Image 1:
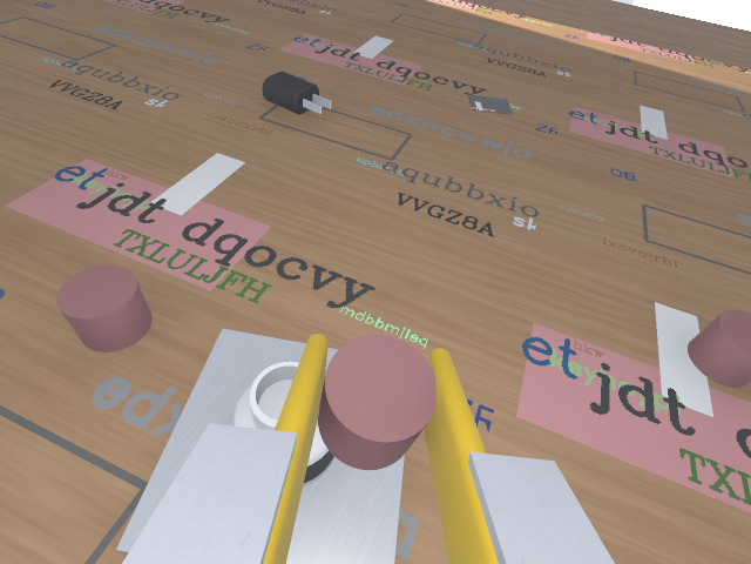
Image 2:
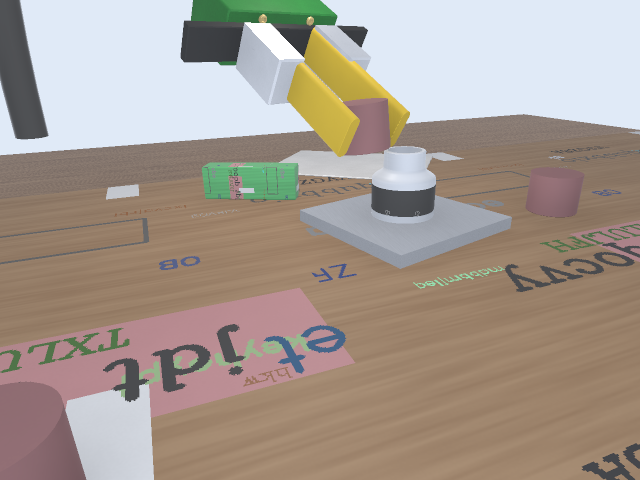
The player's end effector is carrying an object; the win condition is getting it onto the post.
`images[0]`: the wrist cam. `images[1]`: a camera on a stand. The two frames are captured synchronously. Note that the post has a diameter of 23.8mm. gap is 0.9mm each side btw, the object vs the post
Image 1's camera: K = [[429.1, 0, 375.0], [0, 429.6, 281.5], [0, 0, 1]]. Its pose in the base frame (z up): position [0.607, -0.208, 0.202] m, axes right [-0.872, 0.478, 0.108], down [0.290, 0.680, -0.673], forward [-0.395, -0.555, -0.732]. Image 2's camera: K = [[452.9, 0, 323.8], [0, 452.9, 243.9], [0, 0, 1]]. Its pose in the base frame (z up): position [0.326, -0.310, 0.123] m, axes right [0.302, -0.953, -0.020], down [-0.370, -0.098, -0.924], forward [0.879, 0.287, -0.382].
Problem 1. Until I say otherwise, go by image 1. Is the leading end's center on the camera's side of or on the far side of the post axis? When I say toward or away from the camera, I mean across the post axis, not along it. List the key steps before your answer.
Image 1: leading end at (367, 418), post at (286, 392)
Image 2: leading end at (362, 149), post at (405, 149)
Let g be the gap along the axis, d the offset away from image 1's camera, and s the offset to the right in image 1
s ≈ 25.7 mm
In image 1 it looks -11.3 mm out along the axis: 0.48 g + 0.86 d - 0.16 s = -11.3
In image 2 it looks 0.1 mm out along the axis: 0.98 g - 0.11 d - 0.15 s = 0.1
Solving: g = 2.9 mm, d = -10.0 mm
Final answer: camera's side
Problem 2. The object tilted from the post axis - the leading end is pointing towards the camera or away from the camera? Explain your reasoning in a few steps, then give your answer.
Leading end at (367, 418)
20 mm back along its center line: (379, 391)
If it were straight, that would be at (374, 386)
The difference has a component of 4.7 px towards the camera
At about 3.32 px/mm, that's 4.7 / 3.32 = 1.4 mm
Its top leans asin(1.4 / 20) = 4° that way, so its leading end points away from the camera
Final answer: away
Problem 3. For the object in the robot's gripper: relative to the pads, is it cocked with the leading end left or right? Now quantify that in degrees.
4 degrees left
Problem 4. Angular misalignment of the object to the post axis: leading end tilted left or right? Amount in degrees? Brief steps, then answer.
Leading end at (367, 418)
20 mm back along its center line: (379, 391)
If it were straight, that would be at (374, 386)
The difference has a component of 5.0 px right
At about 3.63 px/mm, that's 5.0 / 3.63 = 1.4 mm
Its top leans asin(1.4 / 20) = 4° that way, so its leading end points left
Final answer: 4 degrees left
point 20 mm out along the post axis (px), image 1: (283, 358)
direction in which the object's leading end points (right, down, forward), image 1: [-0.18, 0.61, 0.77]
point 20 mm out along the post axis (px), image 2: (406, 113)
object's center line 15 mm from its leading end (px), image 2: (360, 121)
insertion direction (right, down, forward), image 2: [0.02, 0.92, 0.38]
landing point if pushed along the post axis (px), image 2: (362, 154)
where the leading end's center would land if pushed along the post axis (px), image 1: (366, 422)
